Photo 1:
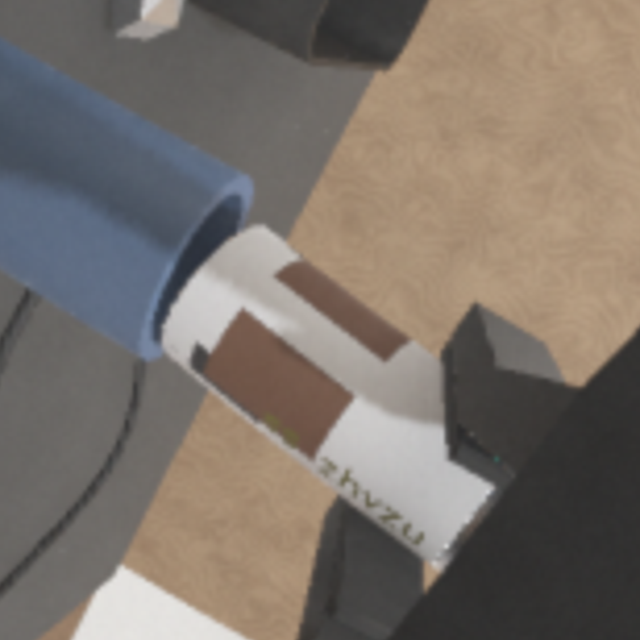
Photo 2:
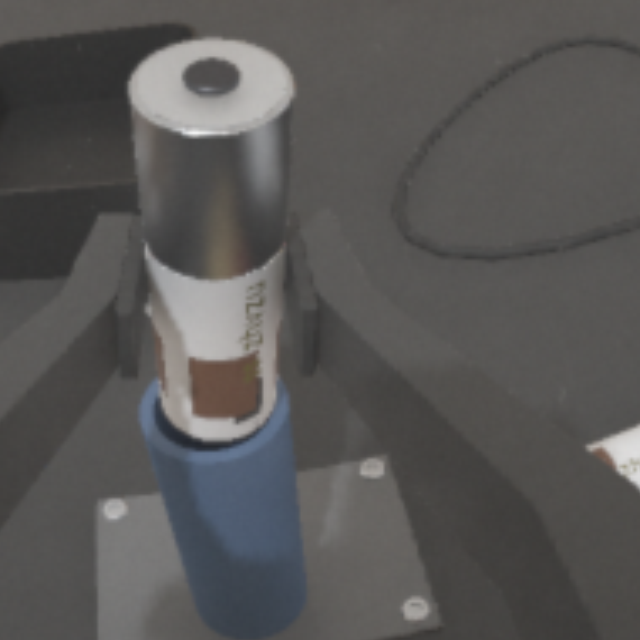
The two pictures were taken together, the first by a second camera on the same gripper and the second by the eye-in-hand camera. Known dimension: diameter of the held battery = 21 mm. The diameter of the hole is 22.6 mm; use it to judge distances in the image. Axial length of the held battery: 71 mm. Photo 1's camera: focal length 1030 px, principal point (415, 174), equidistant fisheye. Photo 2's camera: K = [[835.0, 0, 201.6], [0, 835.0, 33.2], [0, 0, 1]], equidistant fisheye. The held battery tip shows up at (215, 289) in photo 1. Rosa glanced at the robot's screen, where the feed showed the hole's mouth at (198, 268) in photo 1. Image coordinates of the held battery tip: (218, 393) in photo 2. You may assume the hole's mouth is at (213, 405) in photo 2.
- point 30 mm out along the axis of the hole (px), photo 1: (399, 380)
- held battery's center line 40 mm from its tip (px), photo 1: (459, 480)
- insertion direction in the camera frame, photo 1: [-0.88, -0.46, 0.10]
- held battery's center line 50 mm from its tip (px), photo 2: (214, 196)
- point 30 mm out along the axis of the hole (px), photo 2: (190, 285)
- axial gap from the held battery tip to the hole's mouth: 3.3 mm
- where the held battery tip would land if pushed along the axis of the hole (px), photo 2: (220, 404)
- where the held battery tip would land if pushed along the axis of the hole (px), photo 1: (194, 277)
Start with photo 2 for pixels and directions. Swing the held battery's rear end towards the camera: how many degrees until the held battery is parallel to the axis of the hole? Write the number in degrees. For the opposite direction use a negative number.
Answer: -10
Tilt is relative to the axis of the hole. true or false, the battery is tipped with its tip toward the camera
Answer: false
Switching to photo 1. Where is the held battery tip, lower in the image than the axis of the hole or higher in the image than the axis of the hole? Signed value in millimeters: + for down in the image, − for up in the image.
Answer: 1.2
